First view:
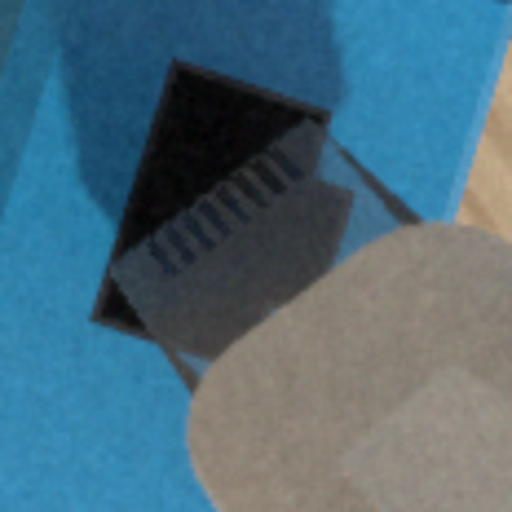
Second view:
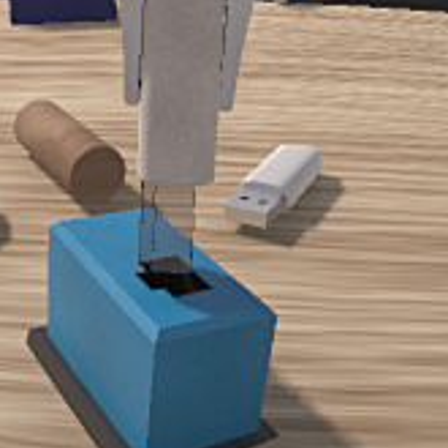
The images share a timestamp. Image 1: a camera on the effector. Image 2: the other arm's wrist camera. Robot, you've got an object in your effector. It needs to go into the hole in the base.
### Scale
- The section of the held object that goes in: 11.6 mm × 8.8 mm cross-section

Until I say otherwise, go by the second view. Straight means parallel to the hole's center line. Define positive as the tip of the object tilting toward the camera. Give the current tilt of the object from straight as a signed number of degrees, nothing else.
8

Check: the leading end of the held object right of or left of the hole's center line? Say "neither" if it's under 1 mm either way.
neither

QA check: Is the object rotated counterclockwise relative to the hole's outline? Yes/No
No

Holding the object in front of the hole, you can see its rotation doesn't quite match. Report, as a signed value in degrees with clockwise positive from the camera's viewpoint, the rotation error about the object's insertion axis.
+31 degrees

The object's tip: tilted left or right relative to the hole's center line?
right

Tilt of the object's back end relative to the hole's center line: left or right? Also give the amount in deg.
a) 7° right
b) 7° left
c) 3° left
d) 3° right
c

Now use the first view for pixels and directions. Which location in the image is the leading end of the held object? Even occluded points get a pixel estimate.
(250, 244)

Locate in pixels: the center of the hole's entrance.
(211, 216)

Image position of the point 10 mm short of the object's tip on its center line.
(341, 349)

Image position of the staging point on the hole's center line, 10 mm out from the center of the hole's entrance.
(313, 285)

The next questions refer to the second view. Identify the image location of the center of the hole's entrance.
(175, 275)

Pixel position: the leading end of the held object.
(171, 261)

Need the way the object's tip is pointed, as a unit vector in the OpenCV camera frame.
[-0.06, 0.95, 0.30]

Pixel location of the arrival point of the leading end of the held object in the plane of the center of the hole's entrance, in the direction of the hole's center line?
(170, 275)

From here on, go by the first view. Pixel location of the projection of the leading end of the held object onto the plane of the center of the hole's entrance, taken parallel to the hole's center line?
(224, 226)
